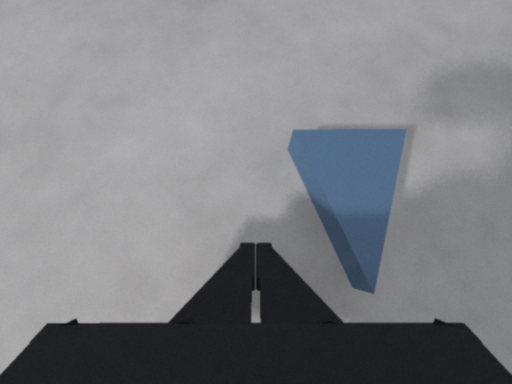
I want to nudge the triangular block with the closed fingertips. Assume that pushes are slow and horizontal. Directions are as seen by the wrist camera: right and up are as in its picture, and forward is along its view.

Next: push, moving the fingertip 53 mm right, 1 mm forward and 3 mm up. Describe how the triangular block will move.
It slides, and turns counterclockwise by about 25° (seen from above).
